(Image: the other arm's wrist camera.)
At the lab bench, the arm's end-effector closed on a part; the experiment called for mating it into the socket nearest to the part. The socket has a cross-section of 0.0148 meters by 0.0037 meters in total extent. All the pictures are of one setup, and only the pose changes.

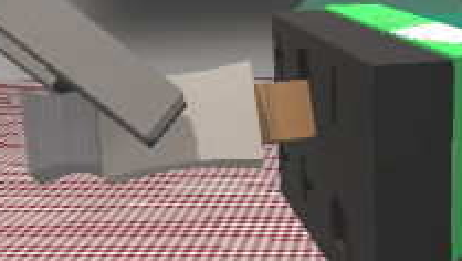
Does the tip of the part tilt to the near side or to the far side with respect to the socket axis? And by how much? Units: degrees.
near side, 4 degrees

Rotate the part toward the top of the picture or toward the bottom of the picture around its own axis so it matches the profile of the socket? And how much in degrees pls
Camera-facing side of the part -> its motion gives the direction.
down, 27 degrees
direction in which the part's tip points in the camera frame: [0.97, -0.12, 0.20]

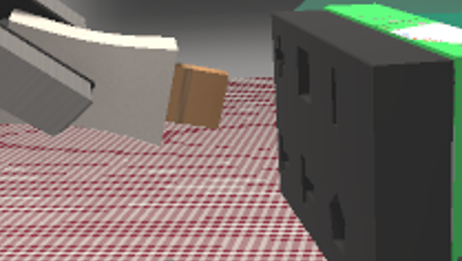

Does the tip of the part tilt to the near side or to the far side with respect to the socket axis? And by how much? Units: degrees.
far side, 3 degrees

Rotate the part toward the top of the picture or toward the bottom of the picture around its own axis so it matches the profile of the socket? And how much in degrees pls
up, 8 degrees
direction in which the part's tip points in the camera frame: [0.93, 0.12, 0.34]
